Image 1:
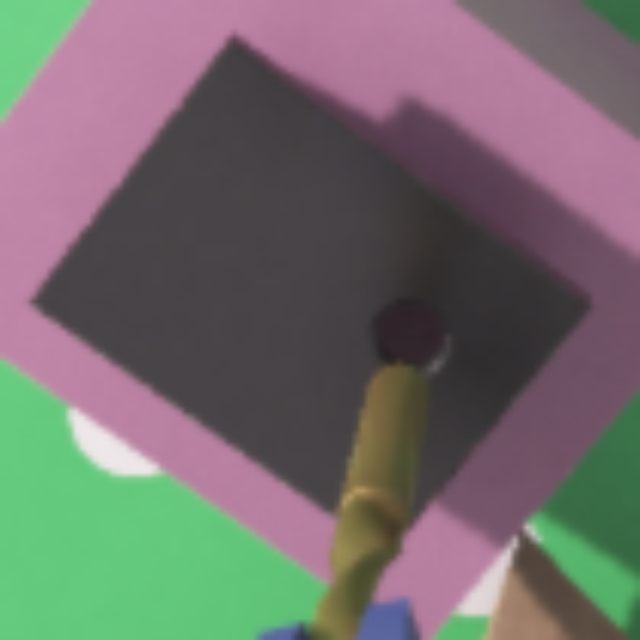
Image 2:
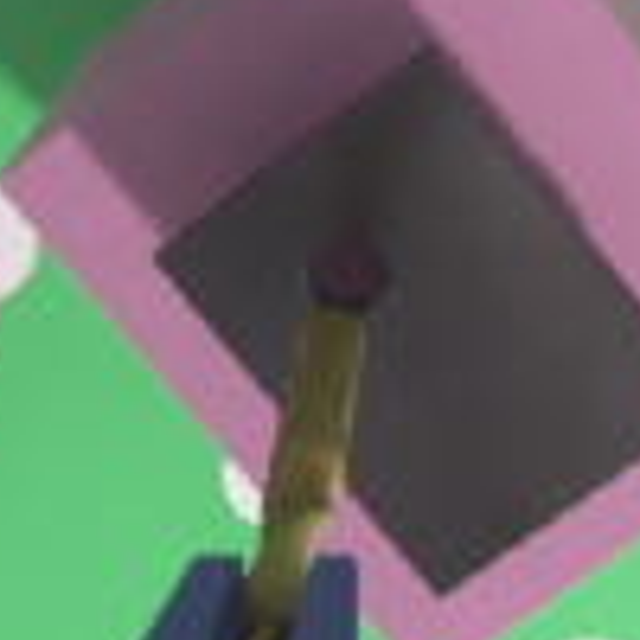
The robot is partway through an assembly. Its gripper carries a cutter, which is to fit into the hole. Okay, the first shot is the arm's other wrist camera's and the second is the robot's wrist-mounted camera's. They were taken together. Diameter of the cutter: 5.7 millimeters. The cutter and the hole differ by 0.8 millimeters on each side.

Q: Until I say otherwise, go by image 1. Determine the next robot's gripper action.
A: It's lined up and straight, so push it straight in.
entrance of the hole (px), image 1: (409, 338)
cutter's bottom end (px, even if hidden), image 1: (400, 390)
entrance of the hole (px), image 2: (344, 279)
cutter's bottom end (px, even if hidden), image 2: (332, 335)
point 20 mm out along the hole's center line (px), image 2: (323, 368)
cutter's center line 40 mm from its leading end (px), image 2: (287, 562)
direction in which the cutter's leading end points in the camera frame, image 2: [0.00, -0.22, 0.98]
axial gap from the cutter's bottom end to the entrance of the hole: 13.2 mm
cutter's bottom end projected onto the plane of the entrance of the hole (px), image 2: (346, 279)
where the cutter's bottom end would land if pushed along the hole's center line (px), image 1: (408, 339)
